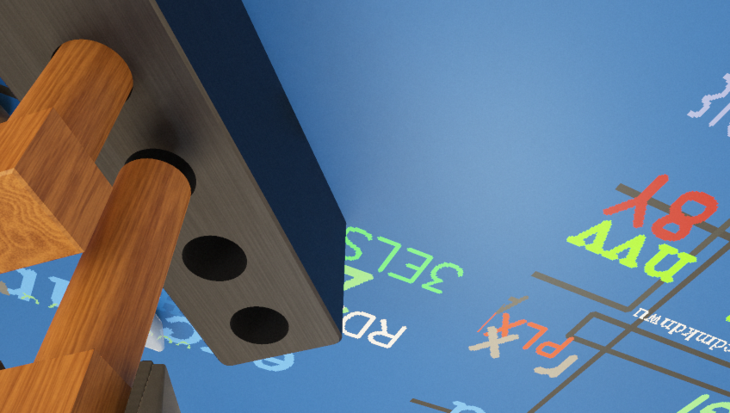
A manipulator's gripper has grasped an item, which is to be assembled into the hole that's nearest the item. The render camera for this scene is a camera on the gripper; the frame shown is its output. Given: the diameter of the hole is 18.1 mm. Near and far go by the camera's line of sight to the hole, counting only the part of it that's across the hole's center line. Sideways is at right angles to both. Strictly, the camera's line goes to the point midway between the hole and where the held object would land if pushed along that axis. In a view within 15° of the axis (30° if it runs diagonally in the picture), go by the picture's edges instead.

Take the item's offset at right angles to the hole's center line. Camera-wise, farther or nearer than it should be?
Nearer
